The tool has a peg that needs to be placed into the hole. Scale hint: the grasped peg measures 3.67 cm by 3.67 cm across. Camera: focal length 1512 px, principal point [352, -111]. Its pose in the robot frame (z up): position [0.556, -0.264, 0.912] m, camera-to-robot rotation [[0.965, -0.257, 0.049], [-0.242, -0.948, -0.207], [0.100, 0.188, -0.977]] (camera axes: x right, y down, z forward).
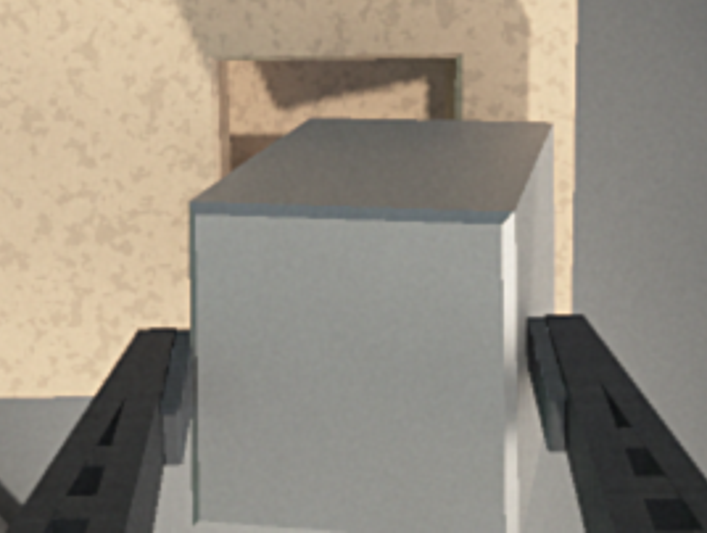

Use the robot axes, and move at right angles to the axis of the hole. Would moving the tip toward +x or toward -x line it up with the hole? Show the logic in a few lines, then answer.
Move to the right ≈ -13.5 mm, along [0.98, -0.15, 0.08]
Move away from the viewer ≈ -7.3 mm, along [-0.15, -0.99, 0.01]
x: -13.5 × 0.98 + -7.3 × -0.15 = -12.1 mm
Answer: -x
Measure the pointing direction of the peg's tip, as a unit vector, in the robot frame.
[0.24, -0.24, -0.94]
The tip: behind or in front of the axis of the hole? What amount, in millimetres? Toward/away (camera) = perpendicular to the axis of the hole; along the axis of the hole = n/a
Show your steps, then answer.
Tip at [432, 240], hole at [338, 174]
Gap along the axis ≈ 11.4 mm
Pushed straight in, it lands at [427, 210]
Its miss has a component of 43.8 px away from the viewer
Scale that way ≈ 6.0 px/mm
Offset = 43.8 / 6.0 = 7.3 mm
Answer: 7.3 mm behind
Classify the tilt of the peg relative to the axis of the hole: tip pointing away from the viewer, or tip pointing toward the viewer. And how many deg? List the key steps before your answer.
Tip at [432, 240]
50 mm back along its center line: [370, 340]
If it were straight, that would be at [461, 417]
The difference has a component of 76.8 px toward the viewer
At about 7.8 px/mm, that's 76.8 / 7.8 = 9.8 mm
Its back end leans asin(9.8 / 50) = 11° that way, so its tip points away from the viewer
Answer: 11 degrees away
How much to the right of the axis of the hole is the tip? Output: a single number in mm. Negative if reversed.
13.5
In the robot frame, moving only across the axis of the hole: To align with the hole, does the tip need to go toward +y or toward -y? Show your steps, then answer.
Move to the right ≈ -13.5 mm, along [0.98, -0.15, 0.08]
Move away from the viewer ≈ -7.3 mm, along [-0.15, -0.99, 0.01]
y: -13.5 × -0.15 + -7.3 × -0.99 = 9.3 mm
Answer: +y
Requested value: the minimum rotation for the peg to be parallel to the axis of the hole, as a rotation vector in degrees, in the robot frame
[13, 10, 1]
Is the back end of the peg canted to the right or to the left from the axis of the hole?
Left
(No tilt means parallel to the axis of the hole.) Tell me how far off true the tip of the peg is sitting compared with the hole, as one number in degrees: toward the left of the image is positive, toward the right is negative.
-11°
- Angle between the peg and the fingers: 17 degrees
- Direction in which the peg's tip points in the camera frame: [0.20, -0.01, 0.98]
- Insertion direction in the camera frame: [-0.02, -0.19, 0.98]
